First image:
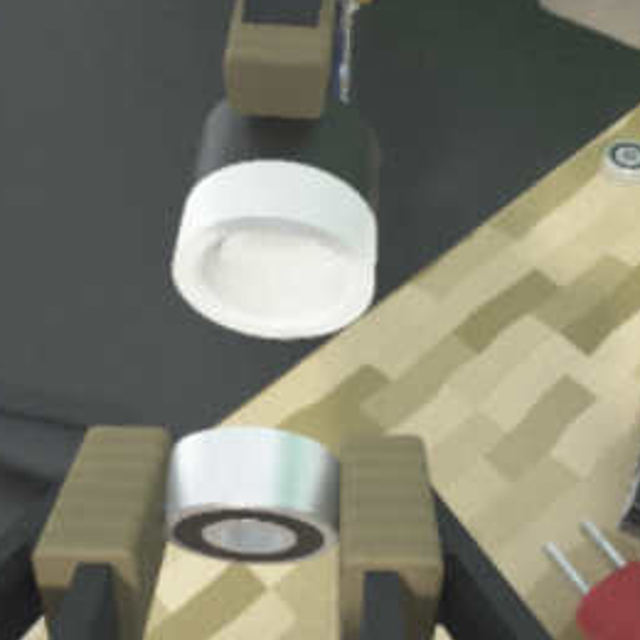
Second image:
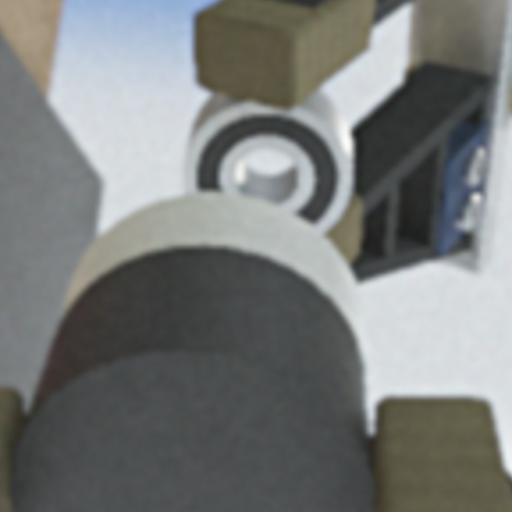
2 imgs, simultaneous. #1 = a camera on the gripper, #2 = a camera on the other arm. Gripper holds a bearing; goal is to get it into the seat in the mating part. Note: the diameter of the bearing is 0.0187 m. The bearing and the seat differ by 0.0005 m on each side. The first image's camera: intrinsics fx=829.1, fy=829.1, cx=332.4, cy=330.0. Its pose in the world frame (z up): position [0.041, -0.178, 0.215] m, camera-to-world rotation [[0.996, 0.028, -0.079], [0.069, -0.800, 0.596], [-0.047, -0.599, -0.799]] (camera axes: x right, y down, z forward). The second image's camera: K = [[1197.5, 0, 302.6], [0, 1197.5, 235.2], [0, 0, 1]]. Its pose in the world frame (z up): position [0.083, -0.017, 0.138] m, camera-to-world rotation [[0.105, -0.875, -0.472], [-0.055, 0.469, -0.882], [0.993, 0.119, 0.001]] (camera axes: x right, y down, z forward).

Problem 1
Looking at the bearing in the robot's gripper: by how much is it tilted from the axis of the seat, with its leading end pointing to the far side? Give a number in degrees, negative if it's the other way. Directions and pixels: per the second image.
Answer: 1.8

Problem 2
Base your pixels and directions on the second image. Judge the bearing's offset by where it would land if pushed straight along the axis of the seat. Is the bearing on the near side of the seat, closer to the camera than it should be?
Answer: Yes
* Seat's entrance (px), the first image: (273, 283)
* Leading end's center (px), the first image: (256, 465)
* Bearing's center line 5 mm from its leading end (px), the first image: (252, 509)
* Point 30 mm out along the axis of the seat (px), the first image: (245, 495)
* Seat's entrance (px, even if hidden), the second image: (215, 324)
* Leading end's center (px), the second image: (267, 178)
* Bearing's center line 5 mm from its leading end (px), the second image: (268, 158)
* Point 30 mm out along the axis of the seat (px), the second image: (233, 179)
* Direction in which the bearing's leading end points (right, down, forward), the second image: [0.00, 0.50, -0.86]
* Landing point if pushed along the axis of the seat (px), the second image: (257, 313)
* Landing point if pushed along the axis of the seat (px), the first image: (281, 265)

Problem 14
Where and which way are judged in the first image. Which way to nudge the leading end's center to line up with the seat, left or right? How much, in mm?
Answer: Left, 0.8 mm

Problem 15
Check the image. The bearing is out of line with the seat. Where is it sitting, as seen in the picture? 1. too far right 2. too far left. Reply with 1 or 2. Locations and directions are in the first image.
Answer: 1
